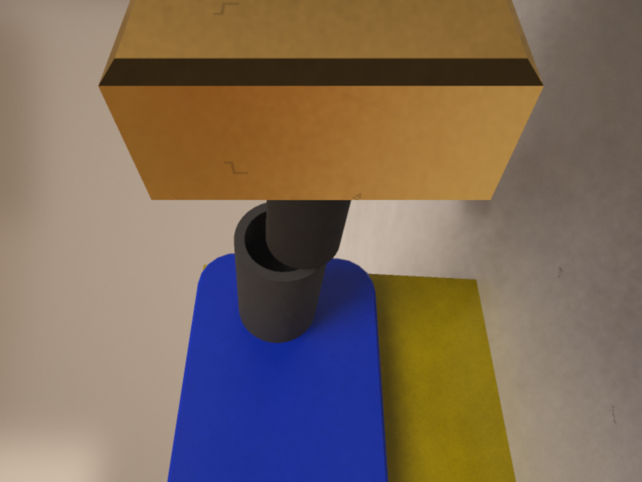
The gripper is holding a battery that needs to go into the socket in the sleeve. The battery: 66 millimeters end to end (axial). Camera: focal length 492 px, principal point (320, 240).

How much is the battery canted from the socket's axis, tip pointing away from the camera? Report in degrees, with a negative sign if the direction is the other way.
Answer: 0
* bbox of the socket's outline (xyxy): [244, 208, 320, 272]
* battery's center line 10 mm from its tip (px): (306, 213)
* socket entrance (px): (282, 238)
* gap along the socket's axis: 0.11 cm
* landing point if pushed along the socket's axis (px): (302, 240)
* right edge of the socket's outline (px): (320, 243)
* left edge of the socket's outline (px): (244, 234)
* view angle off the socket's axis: 33°
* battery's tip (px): (303, 237)
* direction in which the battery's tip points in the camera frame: [-0.11, 0.55, 0.83]
